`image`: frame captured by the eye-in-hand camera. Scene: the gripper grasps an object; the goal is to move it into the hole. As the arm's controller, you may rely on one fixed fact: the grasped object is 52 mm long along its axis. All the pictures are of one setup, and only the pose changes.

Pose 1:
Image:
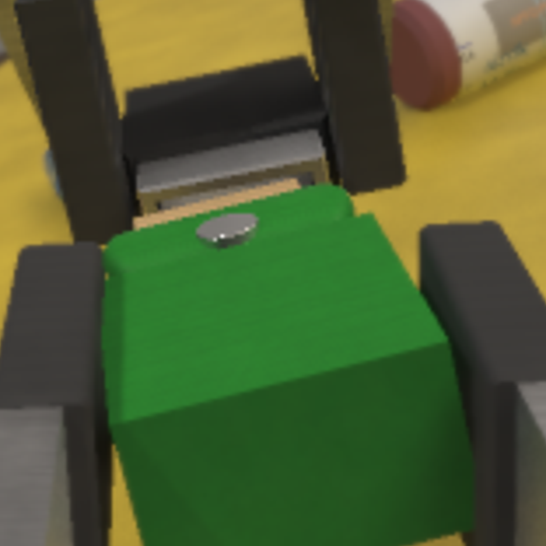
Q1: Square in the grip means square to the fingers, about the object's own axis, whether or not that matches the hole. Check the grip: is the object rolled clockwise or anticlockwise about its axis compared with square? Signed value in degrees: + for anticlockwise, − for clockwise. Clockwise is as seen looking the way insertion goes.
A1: 10.4
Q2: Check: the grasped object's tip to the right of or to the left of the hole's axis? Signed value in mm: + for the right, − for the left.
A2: -2
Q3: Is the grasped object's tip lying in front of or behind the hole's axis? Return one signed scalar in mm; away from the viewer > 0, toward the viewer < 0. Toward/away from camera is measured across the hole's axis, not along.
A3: -3
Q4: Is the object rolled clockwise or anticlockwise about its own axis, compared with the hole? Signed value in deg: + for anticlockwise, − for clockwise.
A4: 1.8
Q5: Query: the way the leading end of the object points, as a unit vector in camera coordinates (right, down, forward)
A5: [-0.07, -0.26, 0.96]
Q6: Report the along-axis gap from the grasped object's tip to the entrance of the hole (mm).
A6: 11

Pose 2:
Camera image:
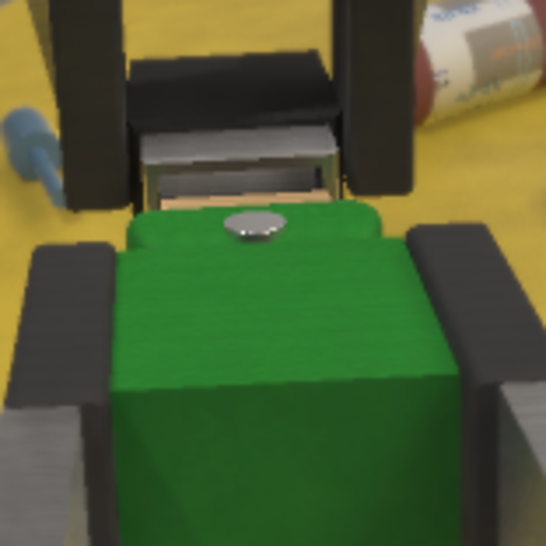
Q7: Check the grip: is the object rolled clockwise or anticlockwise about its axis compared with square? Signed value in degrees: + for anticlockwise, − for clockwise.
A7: 0.0
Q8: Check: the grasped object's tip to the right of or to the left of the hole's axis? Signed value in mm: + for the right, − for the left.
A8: 0
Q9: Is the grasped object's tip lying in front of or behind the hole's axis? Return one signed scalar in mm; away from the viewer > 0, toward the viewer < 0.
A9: 0
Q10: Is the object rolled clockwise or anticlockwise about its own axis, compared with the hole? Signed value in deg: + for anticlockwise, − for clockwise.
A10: 0.0
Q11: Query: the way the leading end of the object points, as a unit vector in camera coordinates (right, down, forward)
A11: [-0.01, -0.27, 0.96]
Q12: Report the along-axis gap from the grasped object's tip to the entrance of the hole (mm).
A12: 7

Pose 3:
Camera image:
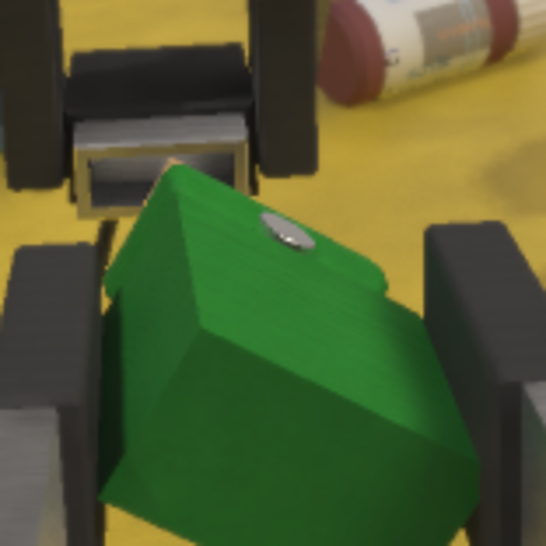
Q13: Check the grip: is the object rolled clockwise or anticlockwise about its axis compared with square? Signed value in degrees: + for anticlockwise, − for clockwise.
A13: -31.9
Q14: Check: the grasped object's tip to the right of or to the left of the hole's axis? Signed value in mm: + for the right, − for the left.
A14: 7
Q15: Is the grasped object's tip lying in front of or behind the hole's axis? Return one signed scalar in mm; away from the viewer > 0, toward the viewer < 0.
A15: -5
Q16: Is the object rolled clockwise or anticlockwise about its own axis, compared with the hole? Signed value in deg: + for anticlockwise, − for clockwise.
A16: -31.9
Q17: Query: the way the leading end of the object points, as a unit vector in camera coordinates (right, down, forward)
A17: [-0.05, -0.29, 0.96]
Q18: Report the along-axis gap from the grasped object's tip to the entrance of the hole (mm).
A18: 27
